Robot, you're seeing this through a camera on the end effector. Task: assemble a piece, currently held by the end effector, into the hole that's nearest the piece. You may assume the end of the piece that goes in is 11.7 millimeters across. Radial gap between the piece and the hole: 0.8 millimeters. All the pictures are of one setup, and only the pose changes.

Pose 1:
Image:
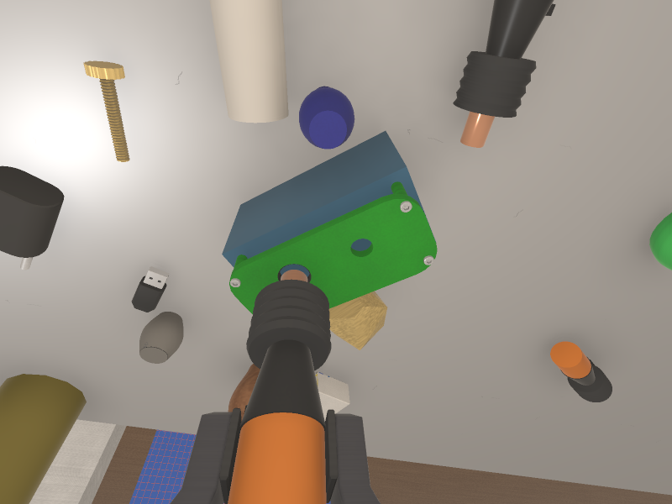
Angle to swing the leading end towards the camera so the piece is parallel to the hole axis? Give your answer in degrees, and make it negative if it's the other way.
0.0
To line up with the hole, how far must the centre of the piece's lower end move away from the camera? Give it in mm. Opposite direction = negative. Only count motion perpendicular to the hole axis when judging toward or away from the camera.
0.0
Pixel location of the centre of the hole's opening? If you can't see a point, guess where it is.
(294, 277)
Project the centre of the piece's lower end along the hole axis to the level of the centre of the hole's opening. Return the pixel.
(294, 277)
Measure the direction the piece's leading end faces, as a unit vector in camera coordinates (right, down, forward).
[-0.05, -0.59, 0.80]

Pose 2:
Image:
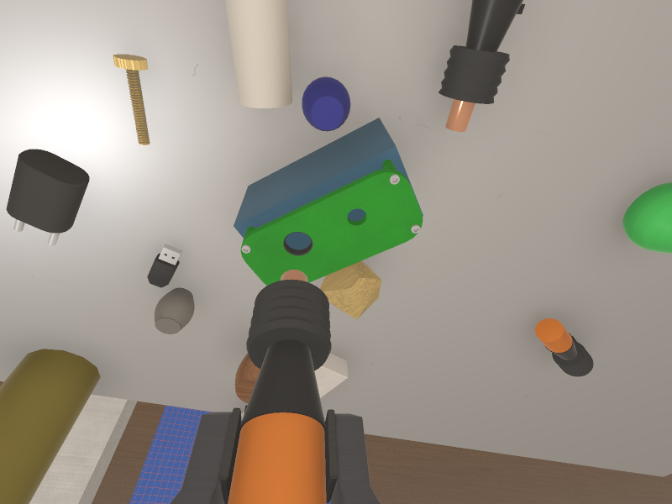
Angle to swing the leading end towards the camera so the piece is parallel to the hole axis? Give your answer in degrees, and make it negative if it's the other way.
0.2
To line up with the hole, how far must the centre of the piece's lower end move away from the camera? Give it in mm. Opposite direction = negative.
0.0
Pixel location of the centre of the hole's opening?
(298, 244)
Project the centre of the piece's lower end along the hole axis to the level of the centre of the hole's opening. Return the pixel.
(296, 243)
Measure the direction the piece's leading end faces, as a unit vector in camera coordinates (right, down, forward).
[-0.05, -0.59, 0.80]

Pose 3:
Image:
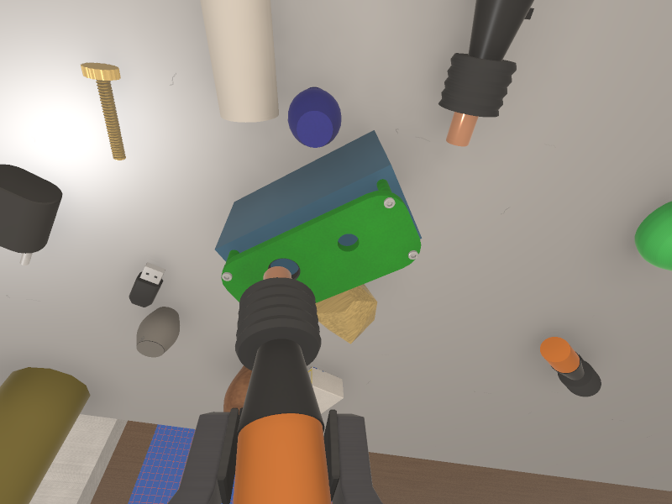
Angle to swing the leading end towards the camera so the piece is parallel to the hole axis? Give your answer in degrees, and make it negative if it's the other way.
-1.0
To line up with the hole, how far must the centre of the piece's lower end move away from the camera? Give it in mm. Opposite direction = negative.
3.5
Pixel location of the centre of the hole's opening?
(284, 271)
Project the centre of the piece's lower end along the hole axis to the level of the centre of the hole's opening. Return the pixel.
(279, 264)
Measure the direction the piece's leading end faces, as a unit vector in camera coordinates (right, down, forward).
[-0.15, -0.62, 0.77]

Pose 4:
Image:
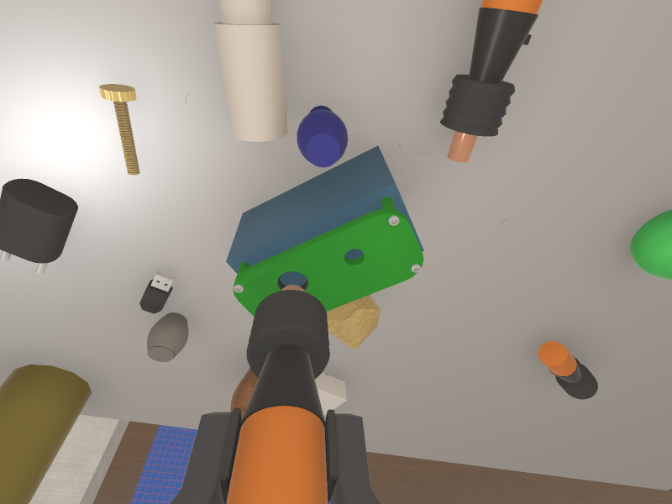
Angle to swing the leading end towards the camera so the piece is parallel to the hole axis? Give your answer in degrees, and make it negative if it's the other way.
8.5
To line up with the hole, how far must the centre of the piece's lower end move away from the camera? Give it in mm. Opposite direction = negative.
2.3
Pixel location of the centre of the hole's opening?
(292, 283)
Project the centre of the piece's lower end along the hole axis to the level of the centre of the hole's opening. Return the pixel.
(294, 279)
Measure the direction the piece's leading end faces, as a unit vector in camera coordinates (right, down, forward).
[-0.07, -0.47, 0.88]
